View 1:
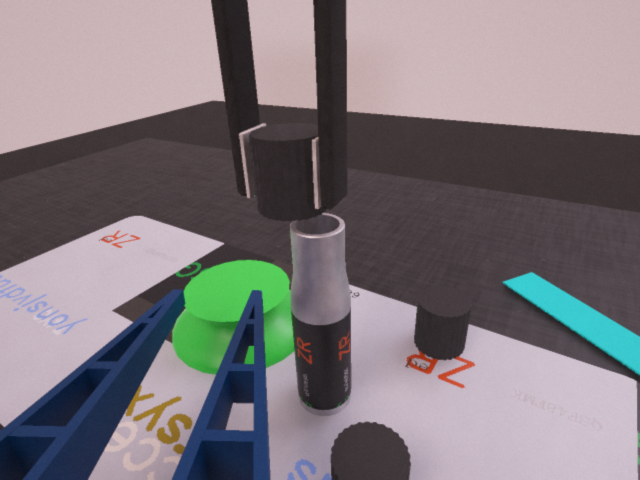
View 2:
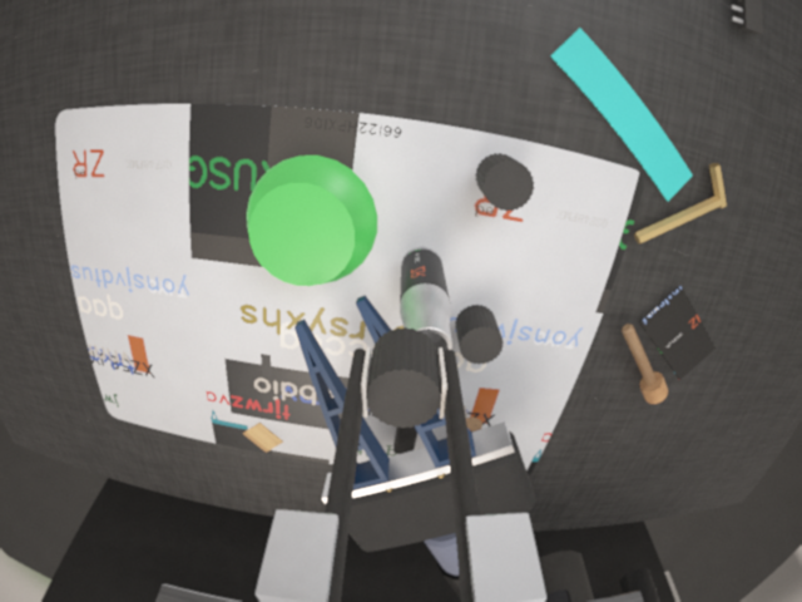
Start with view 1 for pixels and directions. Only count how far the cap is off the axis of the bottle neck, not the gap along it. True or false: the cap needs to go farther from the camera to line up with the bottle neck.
False

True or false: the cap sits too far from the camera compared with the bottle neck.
True

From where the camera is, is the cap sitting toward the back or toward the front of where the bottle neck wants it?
back

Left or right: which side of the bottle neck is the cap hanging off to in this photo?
left
